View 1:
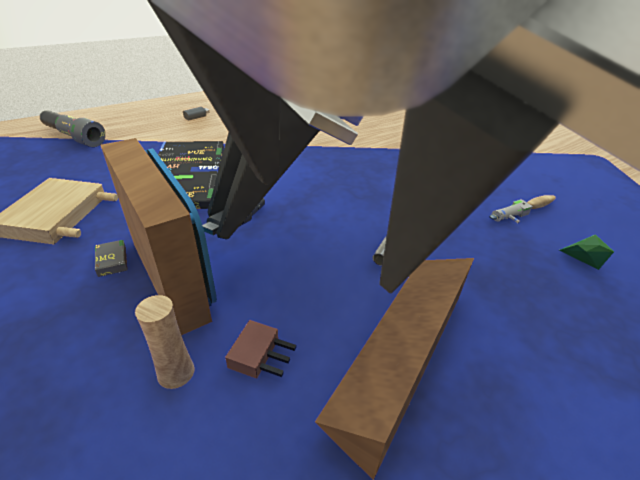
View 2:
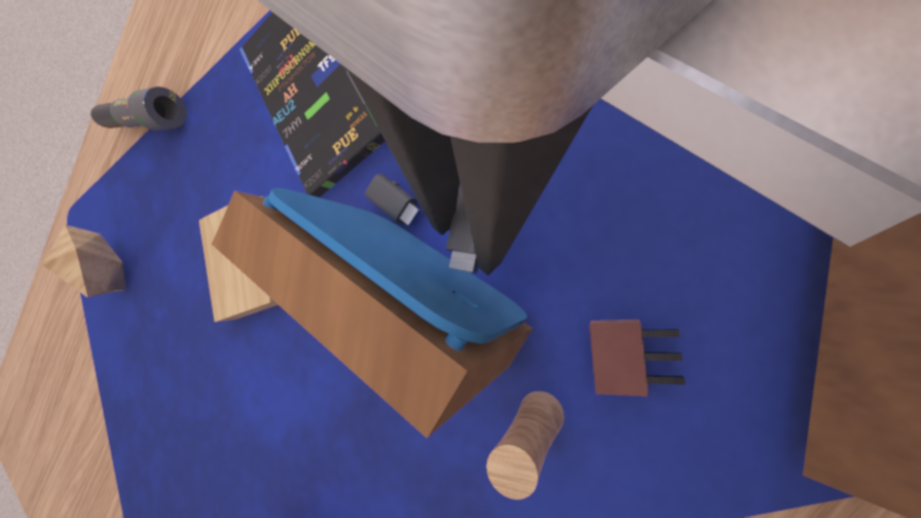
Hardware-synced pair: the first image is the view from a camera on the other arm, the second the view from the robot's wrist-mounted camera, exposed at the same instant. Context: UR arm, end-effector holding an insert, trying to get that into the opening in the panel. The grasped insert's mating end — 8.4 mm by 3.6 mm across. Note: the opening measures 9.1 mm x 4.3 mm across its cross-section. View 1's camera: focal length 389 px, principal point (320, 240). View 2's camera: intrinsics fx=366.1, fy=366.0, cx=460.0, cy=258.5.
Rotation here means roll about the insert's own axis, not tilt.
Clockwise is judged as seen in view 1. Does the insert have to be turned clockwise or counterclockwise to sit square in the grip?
clockwise
